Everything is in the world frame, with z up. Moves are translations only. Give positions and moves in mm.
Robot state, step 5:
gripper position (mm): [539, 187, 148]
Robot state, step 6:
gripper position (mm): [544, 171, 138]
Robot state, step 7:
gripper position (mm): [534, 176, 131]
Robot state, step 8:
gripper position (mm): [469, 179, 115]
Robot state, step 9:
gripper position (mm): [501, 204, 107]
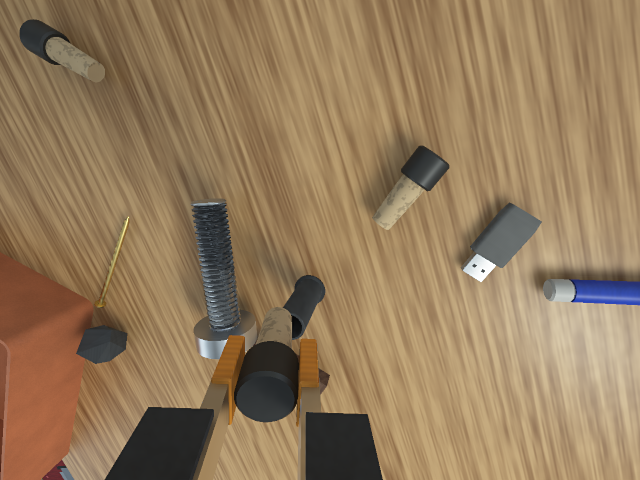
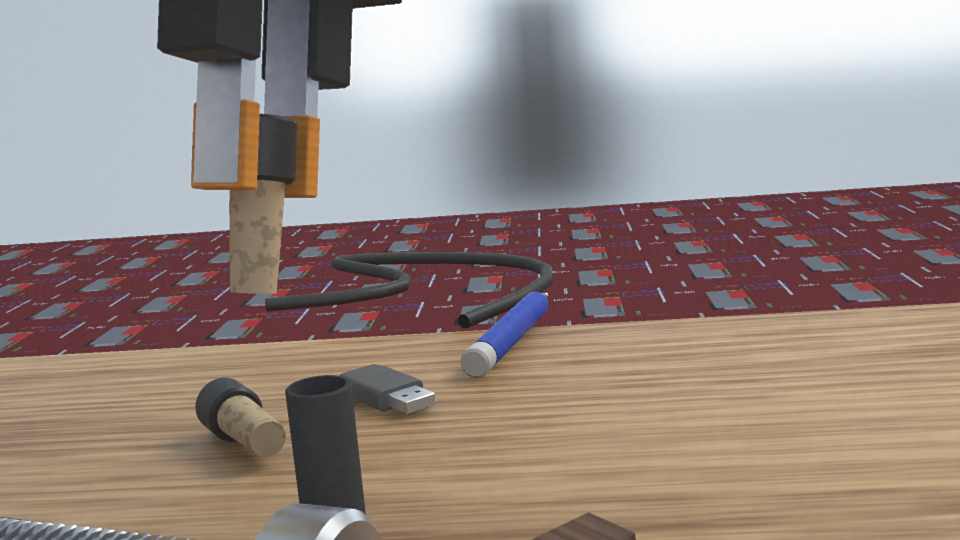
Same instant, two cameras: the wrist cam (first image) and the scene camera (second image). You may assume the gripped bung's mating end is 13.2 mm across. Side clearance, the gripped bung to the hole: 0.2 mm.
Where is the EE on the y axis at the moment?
204
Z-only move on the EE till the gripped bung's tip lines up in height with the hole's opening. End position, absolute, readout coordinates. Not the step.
[501, 204, 85]
